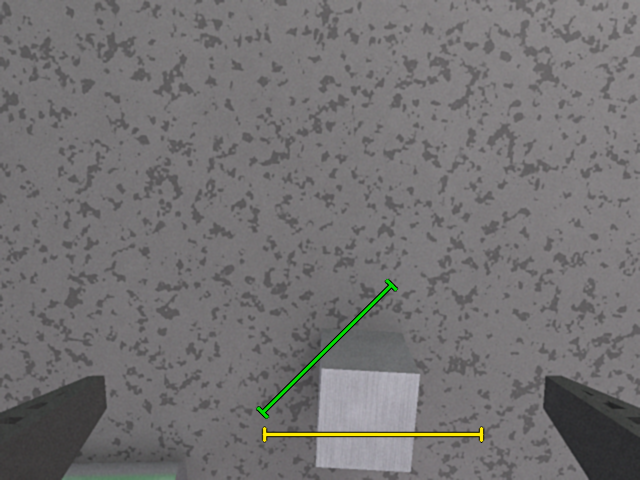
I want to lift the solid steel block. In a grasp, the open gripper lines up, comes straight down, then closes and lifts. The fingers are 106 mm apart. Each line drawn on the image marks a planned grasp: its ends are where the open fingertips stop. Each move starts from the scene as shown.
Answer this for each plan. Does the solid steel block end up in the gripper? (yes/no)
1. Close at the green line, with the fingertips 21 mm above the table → no
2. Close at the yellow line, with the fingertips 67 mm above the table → no
